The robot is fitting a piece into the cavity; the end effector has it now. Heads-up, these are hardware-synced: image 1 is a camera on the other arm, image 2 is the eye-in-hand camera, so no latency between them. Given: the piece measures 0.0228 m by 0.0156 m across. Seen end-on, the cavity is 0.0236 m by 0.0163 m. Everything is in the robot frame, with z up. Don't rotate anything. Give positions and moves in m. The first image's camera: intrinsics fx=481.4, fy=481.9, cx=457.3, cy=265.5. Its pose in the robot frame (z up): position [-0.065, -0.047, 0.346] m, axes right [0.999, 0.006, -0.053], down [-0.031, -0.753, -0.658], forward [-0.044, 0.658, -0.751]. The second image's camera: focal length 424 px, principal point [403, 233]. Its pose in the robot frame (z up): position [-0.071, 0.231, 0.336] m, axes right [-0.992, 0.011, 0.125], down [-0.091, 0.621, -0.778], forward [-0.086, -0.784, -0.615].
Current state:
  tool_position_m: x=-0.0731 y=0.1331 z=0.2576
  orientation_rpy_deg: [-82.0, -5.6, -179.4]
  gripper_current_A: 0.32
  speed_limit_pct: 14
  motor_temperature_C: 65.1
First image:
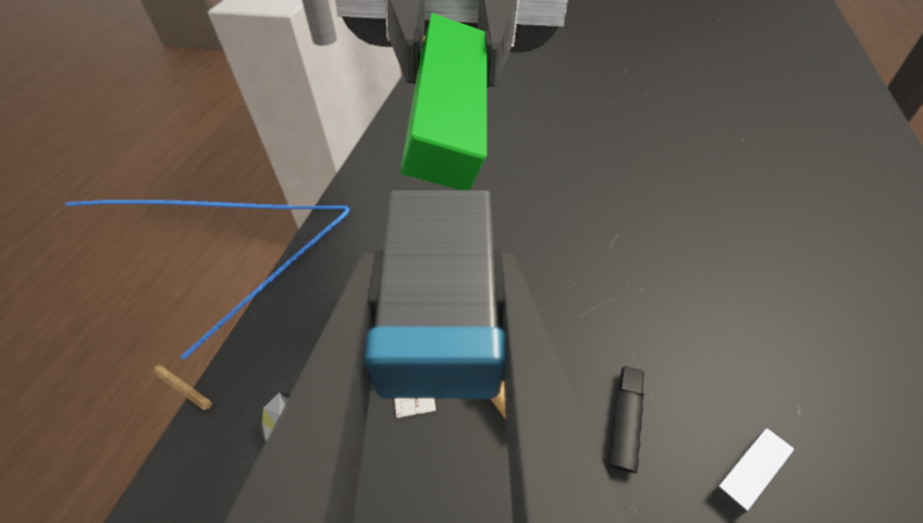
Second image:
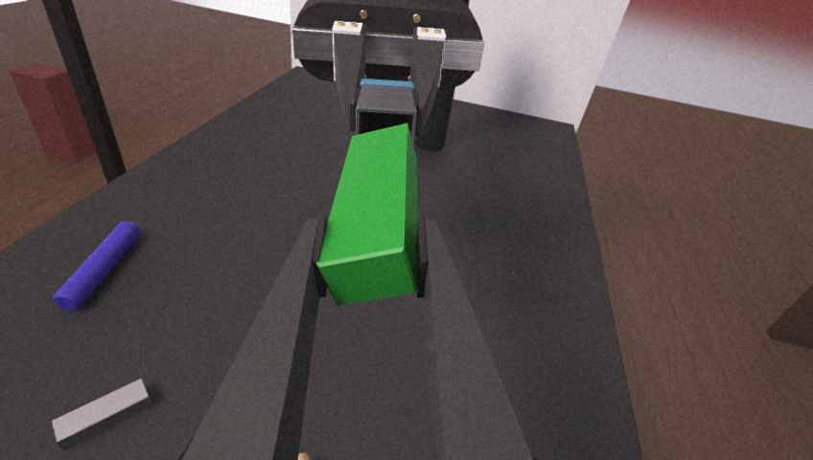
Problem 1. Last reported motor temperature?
65.1 C
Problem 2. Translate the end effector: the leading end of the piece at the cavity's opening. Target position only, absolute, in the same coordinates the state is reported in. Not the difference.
x=-0.0731 y=0.1142 z=0.2556
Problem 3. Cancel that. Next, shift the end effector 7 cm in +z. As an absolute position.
x=-0.0731 y=0.1331 z=0.3276
